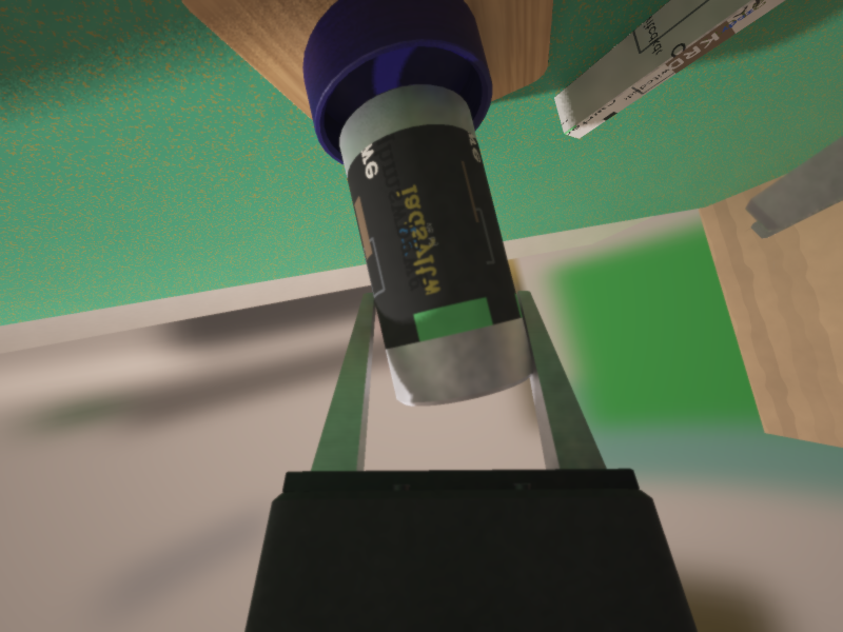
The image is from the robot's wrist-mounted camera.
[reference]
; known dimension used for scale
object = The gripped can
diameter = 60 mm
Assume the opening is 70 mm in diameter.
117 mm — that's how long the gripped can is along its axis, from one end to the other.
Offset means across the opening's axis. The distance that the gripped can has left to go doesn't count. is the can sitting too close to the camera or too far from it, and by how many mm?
too far from the camera, 4.2 mm
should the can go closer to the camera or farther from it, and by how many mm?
closer to the camera, 4.2 mm
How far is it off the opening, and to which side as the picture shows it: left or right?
1.3 mm to the left
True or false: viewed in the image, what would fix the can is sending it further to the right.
True
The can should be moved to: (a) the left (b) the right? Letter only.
b
